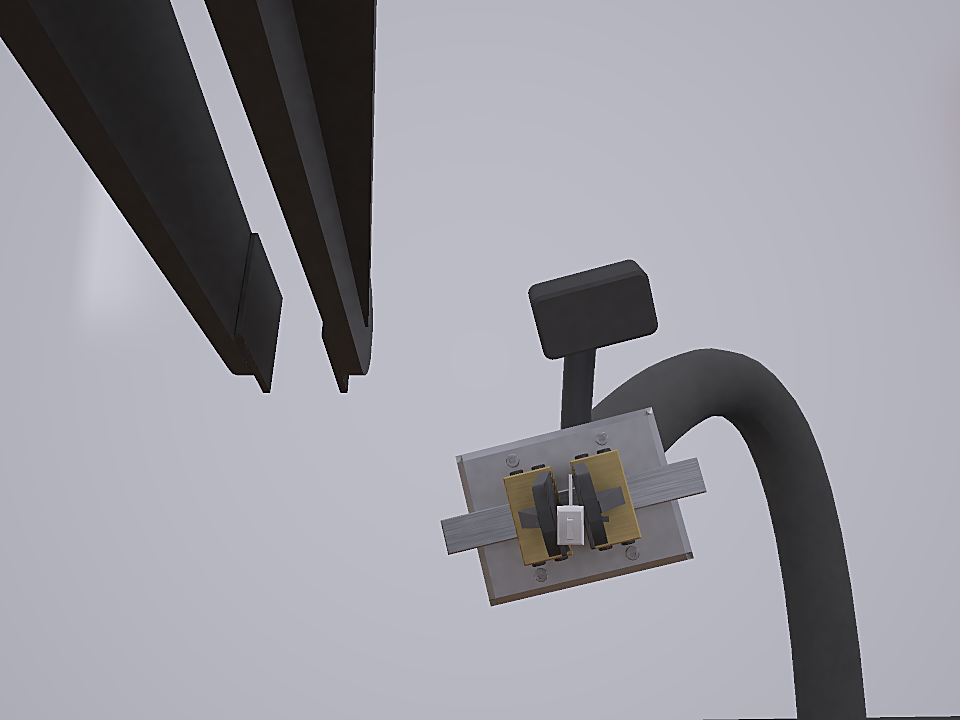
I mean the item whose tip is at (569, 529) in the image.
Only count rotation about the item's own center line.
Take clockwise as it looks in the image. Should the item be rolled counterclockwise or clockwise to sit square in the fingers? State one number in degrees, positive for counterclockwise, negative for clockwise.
14
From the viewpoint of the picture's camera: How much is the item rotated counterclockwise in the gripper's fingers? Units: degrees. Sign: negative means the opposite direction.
-14
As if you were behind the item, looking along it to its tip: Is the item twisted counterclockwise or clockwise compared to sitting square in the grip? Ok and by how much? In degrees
counterclockwise, 14 deg
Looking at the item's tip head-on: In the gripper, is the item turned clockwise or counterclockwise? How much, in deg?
clockwise, 14 deg
